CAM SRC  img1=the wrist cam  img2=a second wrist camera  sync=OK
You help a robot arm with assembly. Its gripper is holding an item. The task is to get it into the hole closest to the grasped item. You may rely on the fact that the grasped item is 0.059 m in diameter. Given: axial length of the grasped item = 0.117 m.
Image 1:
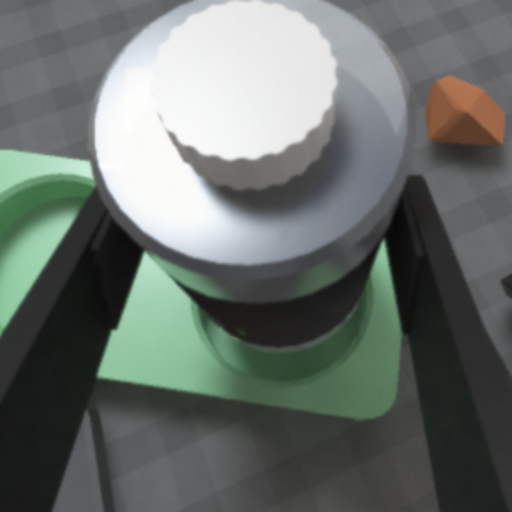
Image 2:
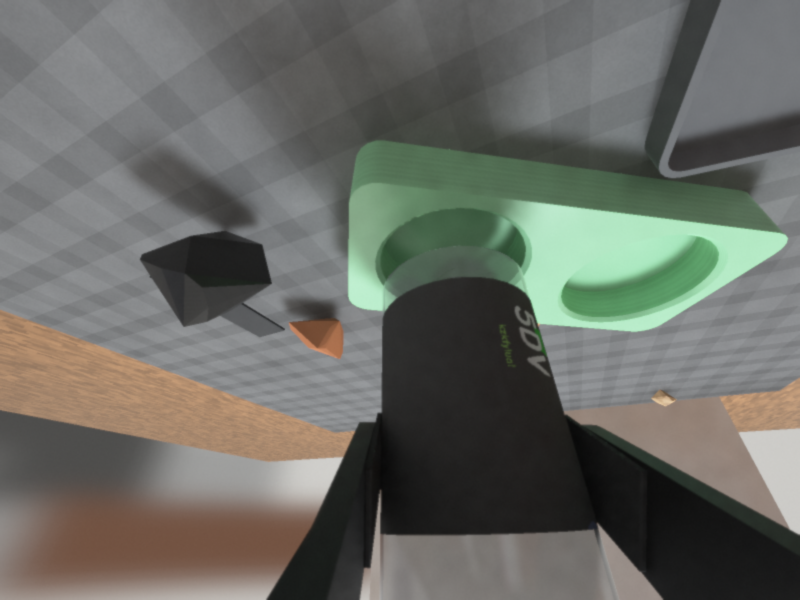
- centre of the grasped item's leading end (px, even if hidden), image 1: (281, 265)
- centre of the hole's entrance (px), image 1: (282, 291)
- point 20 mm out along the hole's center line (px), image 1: (281, 277)
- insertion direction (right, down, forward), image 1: [-0.02, 0.37, 0.93]
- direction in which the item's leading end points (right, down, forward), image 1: [0.01, 0.37, 0.93]
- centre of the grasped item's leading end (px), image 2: (451, 290)
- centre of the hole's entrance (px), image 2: (451, 268)
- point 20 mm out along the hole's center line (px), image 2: (455, 308)
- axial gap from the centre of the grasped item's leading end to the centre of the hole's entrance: 6.0 mm
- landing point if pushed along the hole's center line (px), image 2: (450, 279)
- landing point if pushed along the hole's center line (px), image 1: (281, 270)

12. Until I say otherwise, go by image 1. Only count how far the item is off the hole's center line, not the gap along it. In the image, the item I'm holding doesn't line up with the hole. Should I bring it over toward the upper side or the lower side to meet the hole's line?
lower

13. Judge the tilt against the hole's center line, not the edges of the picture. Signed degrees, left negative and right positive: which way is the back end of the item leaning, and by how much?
-2°

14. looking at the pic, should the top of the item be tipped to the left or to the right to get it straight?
right
